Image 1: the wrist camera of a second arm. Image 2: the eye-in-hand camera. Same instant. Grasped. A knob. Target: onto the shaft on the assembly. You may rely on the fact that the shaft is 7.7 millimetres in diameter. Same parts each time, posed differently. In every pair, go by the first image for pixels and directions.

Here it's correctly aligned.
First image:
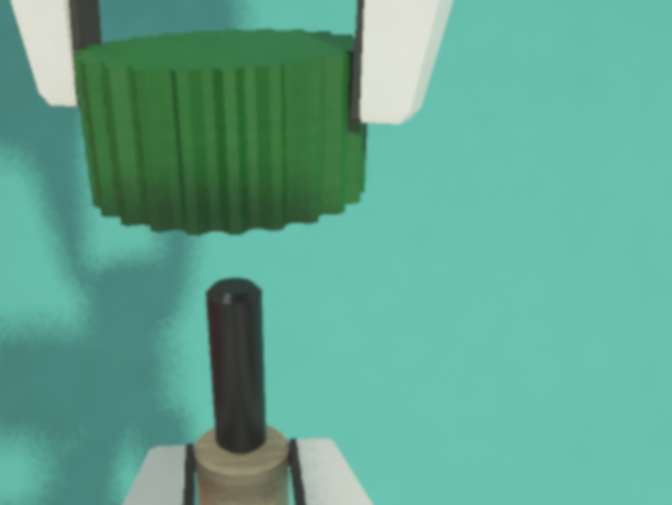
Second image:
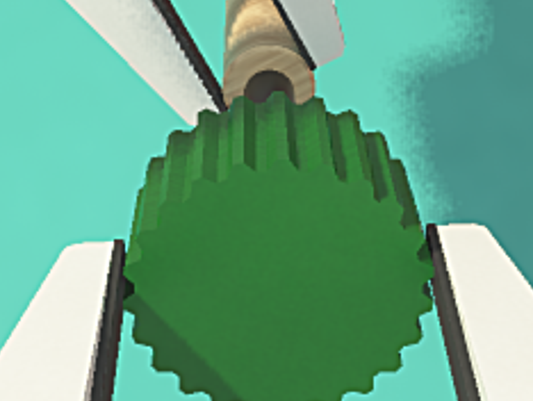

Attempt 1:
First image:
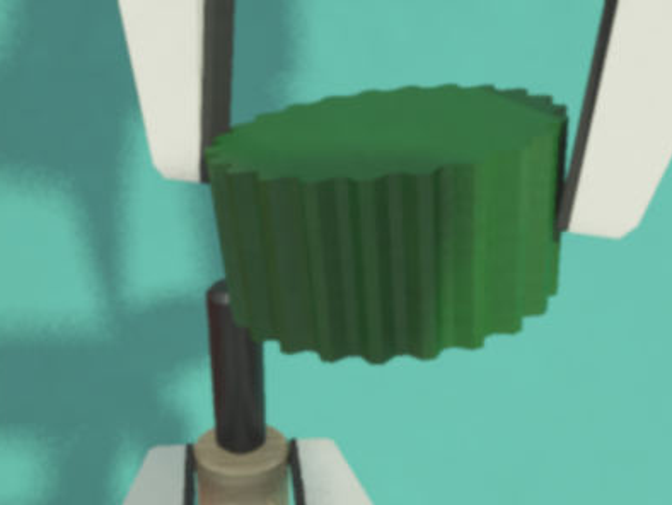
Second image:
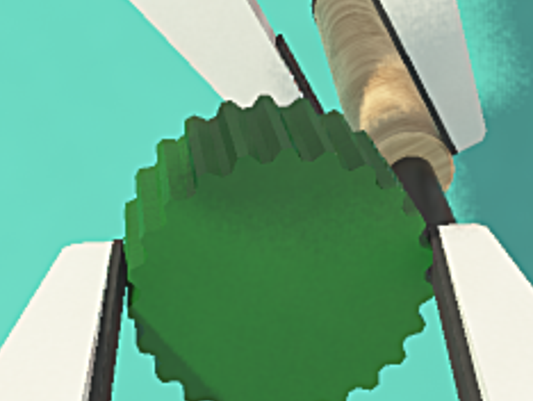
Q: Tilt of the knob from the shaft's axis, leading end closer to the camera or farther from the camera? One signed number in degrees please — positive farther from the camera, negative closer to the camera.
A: +1
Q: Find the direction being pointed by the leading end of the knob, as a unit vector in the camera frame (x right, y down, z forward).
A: [0.14, 0.84, 0.52]

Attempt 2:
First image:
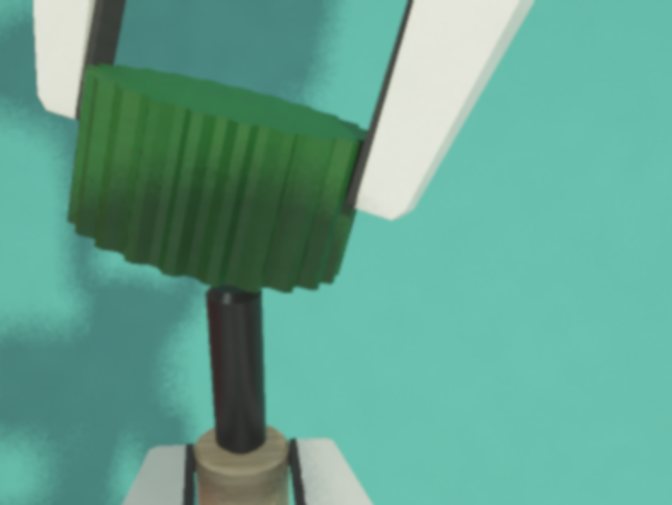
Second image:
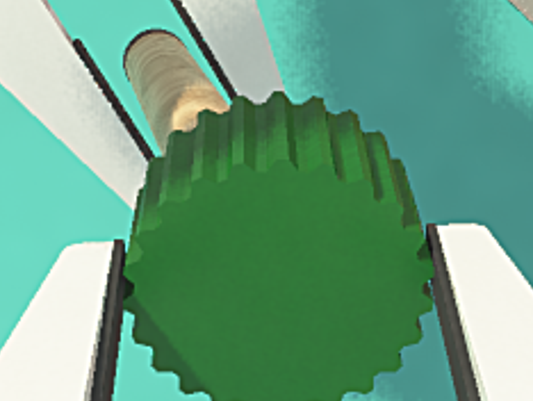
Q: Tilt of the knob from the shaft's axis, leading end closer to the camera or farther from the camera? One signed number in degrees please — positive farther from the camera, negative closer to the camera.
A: -3
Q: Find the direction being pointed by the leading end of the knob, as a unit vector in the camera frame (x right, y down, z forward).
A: [-0.22, 0.87, 0.44]

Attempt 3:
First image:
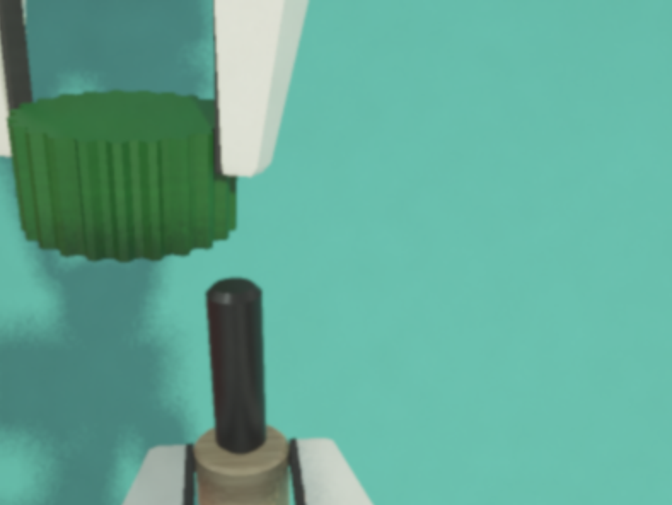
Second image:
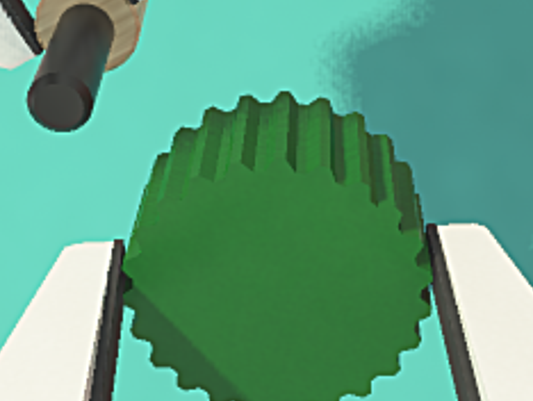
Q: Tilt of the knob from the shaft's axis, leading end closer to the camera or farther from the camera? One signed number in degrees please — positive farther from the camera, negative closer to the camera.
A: +2
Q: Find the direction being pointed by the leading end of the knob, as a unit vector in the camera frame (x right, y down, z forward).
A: [-0.02, 0.84, 0.54]

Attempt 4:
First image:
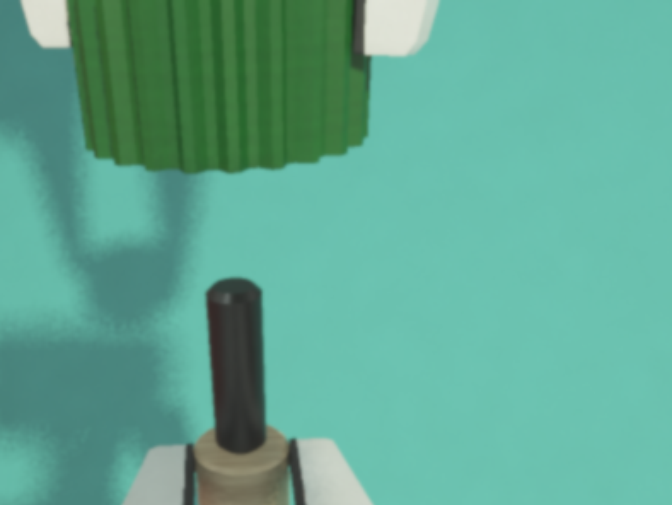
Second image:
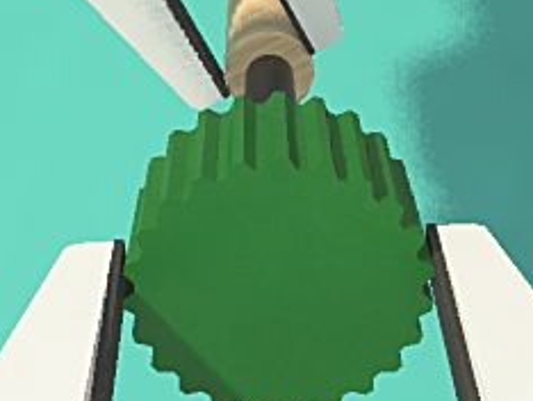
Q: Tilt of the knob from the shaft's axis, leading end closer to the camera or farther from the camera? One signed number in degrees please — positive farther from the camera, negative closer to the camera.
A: 0
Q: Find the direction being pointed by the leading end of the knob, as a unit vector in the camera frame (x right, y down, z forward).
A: [0.03, 0.85, 0.52]

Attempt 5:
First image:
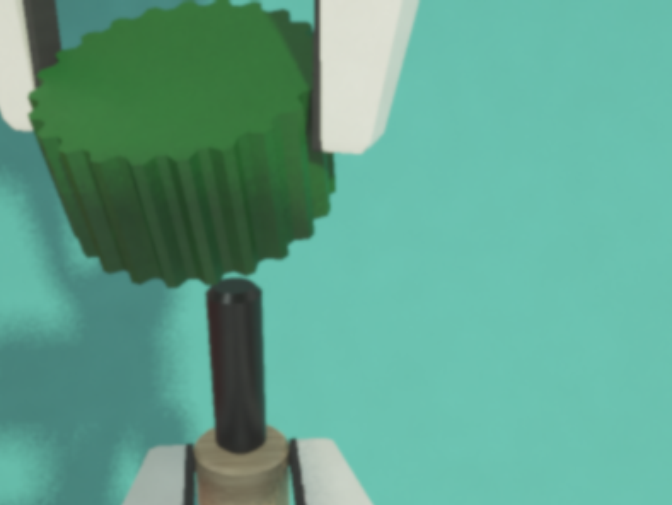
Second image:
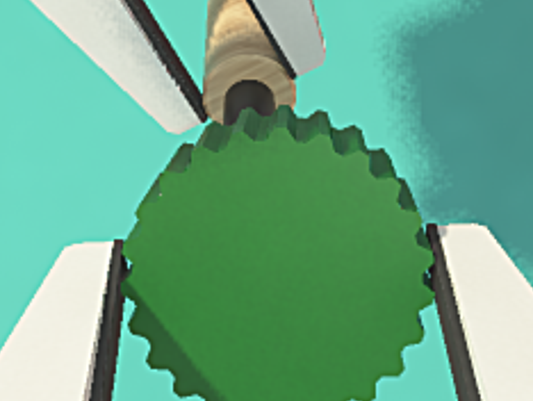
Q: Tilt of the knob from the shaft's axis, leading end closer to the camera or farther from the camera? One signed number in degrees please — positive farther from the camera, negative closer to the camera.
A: +20
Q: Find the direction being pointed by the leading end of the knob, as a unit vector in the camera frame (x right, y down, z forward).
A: [0.13, 0.62, 0.78]
